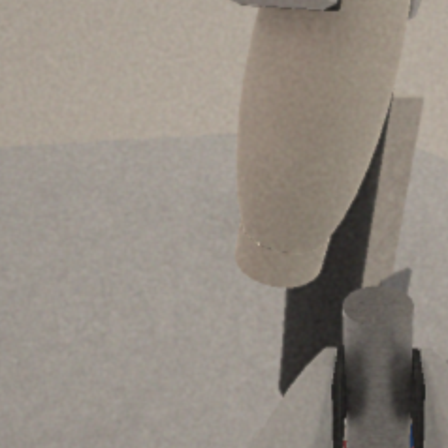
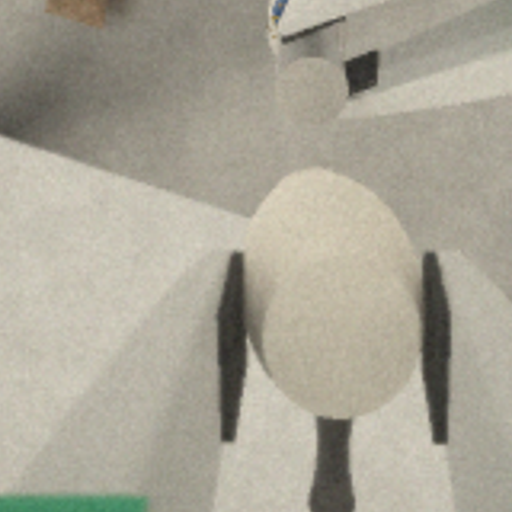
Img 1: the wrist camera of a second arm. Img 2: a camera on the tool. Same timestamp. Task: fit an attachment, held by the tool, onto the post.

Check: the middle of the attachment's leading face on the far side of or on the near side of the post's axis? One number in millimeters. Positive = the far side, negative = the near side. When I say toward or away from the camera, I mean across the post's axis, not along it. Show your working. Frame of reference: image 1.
Image 1: leading end at [279, 258], post at [378, 304]
Image 2: leading end at [313, 216], post at [311, 92]
Let g be the gap along the axis, d the offset away from image 1's camera, and s the offset to the right in image 1
s ≈ -20.5 mm
In image 1 it looks 10.0 mm out along the axis: 0.83 g + 0.55 d + 0.07 s = 10.0
In image 2 it looks -1.2 mm across the axis (right is positive): -0.87 d - 0.5 s = -1.2
Solving: g = 5.1 mm, d = 13.2 mm
Final answer: +13.2
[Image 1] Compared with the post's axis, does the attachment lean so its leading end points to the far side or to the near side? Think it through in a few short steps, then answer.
If it were straight, the attachment would be seen about 63° from end-on
It's seen about 50° from end-on
Its rear end leans 63 - 50 = 13° to the near side, so its leading end points to the far side
Final answer: Far side
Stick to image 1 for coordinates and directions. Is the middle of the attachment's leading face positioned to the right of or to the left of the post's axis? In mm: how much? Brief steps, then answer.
Leading end at [279, 258], post at [378, 304]
Gap along the axis ≈ 5.1 mm
Pushed straight on, it lands at [280, 278]
Its miss has a component of 96.1 px left
Scale that way ≈ 4.69 px/mm
Offset = 96.1 / 4.69 = 20.5 mm
Final answer: Left, 20.5 mm
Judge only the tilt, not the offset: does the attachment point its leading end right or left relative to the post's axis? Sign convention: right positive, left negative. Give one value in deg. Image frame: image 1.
-15
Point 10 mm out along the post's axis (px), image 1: [378, 261]
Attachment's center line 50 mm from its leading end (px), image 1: [331, 33]
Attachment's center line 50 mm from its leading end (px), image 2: [332, 294]
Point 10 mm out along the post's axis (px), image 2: [312, 112]
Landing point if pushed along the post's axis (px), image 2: [312, 202]
